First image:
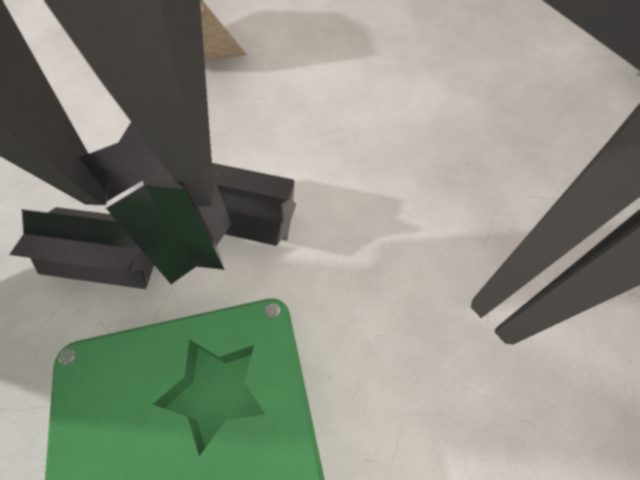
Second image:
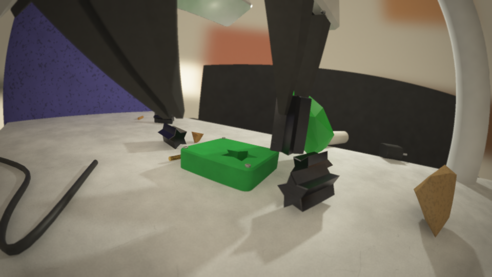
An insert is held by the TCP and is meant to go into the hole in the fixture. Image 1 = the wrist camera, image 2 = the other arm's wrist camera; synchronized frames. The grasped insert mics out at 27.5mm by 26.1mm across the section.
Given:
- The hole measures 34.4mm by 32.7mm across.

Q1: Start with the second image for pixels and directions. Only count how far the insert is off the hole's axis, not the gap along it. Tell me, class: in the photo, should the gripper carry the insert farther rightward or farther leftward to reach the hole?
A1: It should carry it farther leftward.

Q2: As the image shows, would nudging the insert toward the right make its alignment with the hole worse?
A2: Yes

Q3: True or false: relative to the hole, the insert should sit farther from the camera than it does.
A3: True

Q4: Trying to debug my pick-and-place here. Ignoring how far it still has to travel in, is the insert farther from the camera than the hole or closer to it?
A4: Closer
